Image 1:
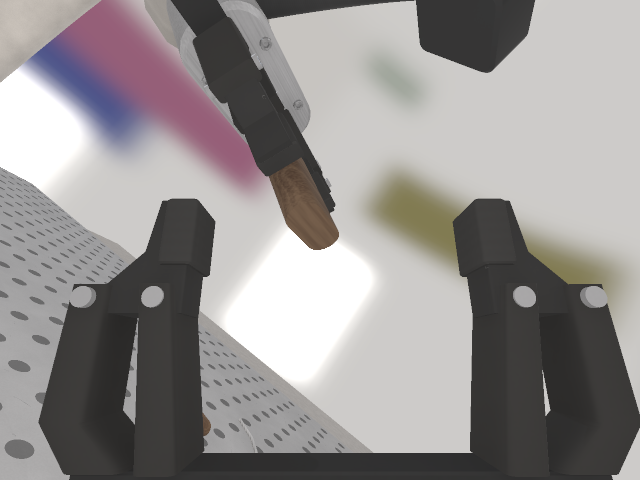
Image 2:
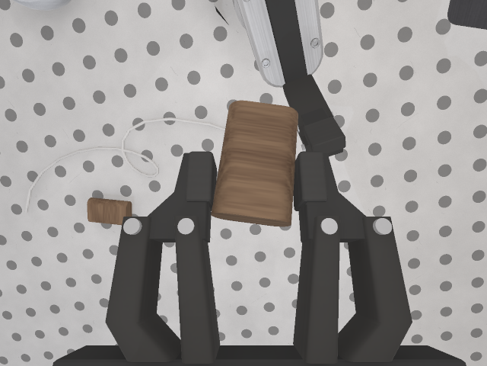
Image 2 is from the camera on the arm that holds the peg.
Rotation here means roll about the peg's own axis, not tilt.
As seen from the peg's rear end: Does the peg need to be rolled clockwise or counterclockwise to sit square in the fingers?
Counterclockwise
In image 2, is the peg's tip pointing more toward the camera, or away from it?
Away
